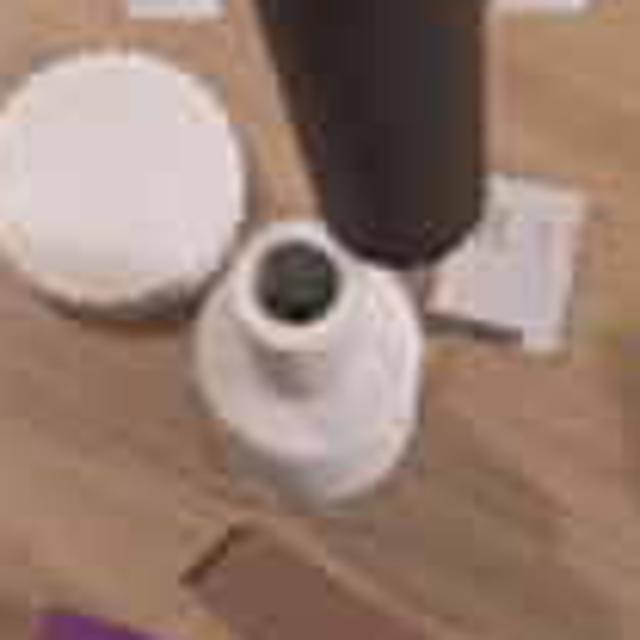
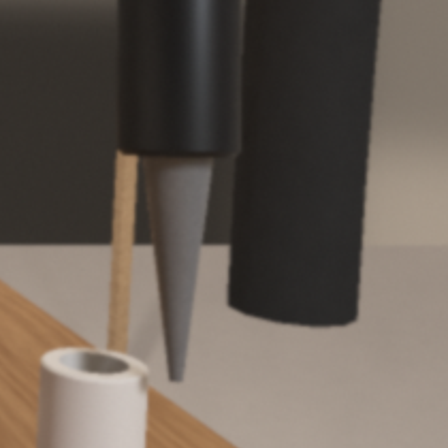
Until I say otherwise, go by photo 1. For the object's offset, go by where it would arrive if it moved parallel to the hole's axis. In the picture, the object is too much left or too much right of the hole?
Too much right
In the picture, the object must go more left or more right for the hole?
More left
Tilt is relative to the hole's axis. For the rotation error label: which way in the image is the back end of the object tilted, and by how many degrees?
Left, 4°
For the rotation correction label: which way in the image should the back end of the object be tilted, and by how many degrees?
Right, 4°
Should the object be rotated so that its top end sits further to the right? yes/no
yes
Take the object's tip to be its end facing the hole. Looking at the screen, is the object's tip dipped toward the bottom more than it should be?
Yes
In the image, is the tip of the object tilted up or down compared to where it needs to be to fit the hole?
down
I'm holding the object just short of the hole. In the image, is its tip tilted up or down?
Down
